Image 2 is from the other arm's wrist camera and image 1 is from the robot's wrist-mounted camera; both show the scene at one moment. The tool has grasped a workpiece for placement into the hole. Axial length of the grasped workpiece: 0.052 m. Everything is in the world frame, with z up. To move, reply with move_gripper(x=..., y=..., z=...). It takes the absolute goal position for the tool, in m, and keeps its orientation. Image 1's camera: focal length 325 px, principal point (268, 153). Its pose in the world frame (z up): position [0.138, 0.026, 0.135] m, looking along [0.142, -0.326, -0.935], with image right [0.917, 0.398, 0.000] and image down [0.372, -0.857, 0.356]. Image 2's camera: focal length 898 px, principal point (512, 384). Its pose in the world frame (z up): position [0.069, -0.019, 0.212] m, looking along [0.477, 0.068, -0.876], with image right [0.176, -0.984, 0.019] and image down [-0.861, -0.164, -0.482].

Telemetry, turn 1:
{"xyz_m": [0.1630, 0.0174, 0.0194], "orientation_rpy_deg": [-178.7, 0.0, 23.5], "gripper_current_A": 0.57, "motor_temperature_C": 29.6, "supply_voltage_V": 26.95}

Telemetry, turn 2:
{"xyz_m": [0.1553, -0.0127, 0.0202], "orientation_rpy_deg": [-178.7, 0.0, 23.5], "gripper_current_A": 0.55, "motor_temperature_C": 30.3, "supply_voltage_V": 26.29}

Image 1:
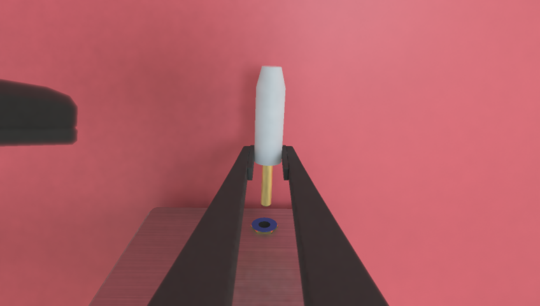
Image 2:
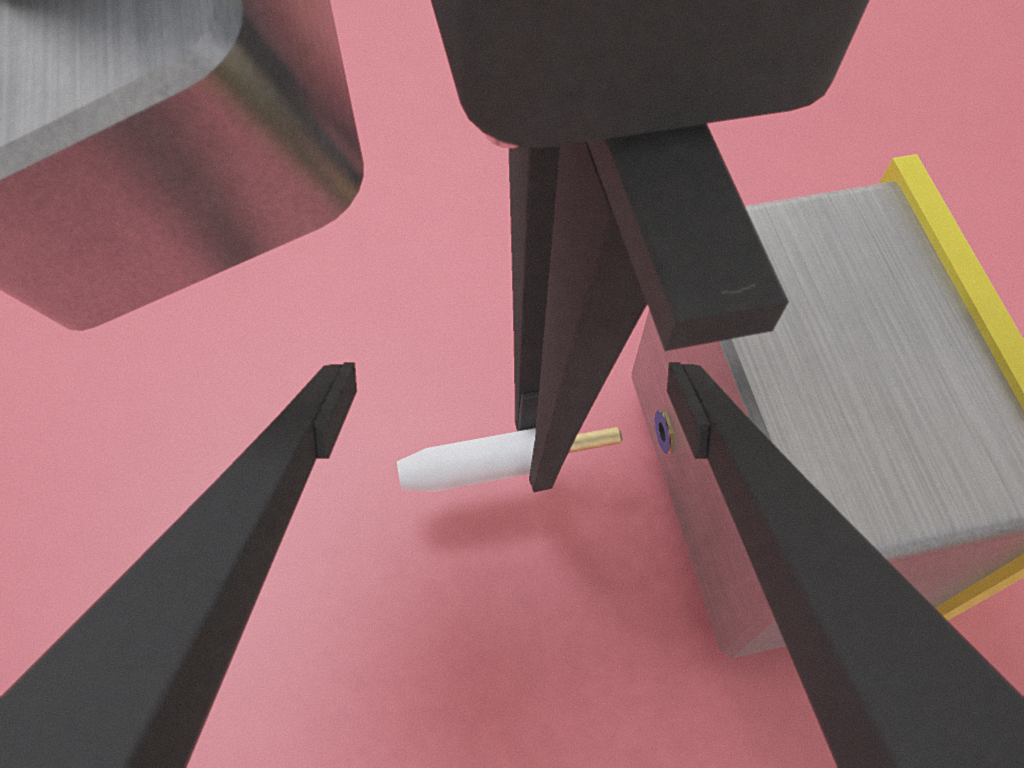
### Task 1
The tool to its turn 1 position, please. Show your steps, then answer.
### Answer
Now at [0.1553, -0.0127, 0.0202]
Move by [0.0077, 0.0301, -0.0008]
x: 0.1553 + 0.0077 = 0.1630
y: -0.0127 + 0.0301 = 0.0174
z: 0.0202 - 0.0008 = 0.0194
Final answer: move_gripper(x=0.1630, y=0.0174, z=0.0194)
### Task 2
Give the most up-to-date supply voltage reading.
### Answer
26.29 V
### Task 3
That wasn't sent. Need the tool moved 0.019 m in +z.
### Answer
move_gripper(x=0.1553, y=-0.0127, z=0.0392)
